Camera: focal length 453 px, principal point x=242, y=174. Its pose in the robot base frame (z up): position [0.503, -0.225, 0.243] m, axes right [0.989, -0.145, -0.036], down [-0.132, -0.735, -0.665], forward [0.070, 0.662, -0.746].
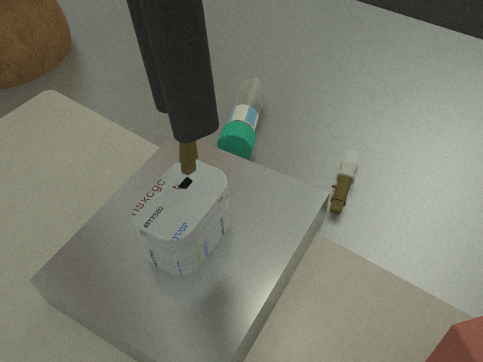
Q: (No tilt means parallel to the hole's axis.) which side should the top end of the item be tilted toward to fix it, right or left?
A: left

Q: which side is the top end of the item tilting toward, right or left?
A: right

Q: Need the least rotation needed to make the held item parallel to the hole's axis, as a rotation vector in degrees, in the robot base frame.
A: [6, -4, 0]

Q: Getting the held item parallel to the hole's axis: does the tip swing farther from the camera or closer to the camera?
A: Farther

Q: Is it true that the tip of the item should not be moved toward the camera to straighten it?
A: Yes

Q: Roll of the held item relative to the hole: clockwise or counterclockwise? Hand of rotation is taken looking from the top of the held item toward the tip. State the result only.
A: Clockwise

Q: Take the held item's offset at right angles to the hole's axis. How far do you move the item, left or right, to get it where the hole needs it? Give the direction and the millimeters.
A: 3.1 mm left

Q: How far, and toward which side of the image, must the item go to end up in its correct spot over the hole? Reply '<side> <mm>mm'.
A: left 3.1mm

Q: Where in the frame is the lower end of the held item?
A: x=189, y=171

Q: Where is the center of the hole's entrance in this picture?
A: x=185, y=183

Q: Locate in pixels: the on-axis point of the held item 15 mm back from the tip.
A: x=188, y=148

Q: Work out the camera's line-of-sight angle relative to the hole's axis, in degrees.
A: 42 degrees

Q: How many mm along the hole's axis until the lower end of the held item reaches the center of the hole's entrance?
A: 9.5 mm

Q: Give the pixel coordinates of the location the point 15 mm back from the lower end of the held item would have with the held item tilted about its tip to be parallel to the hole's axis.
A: x=185, y=150
